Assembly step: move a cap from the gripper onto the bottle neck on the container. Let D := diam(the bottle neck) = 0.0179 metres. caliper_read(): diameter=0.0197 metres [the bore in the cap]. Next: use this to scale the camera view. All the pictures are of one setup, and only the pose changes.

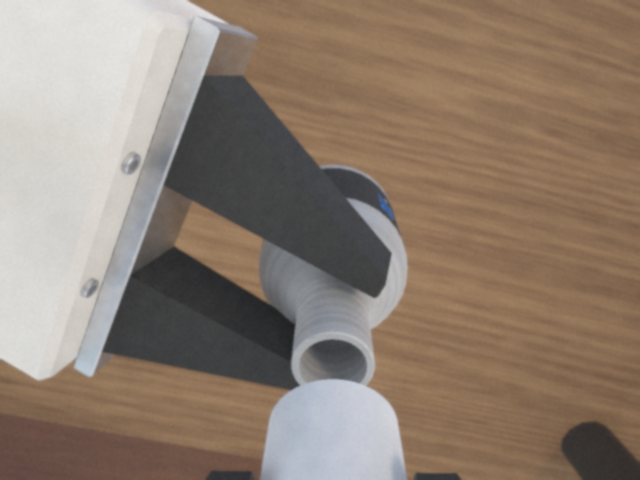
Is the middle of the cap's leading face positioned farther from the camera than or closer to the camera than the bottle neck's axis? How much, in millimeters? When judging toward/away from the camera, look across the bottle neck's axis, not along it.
0.0 mm
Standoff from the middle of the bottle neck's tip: 16.8 mm

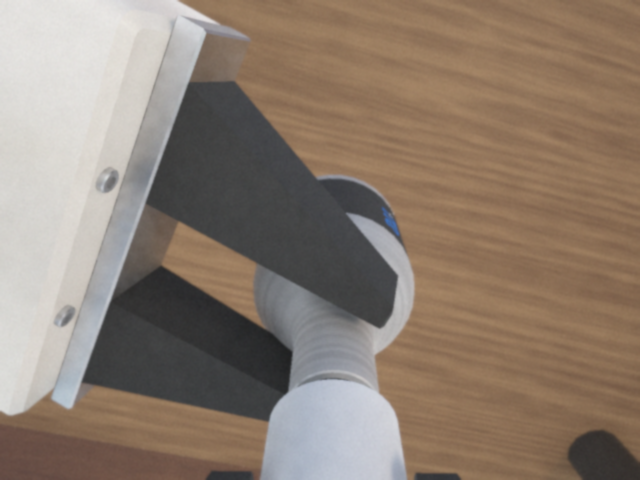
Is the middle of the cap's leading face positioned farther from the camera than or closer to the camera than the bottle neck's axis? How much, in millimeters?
0.0 mm
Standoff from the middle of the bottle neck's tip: 5.0 mm
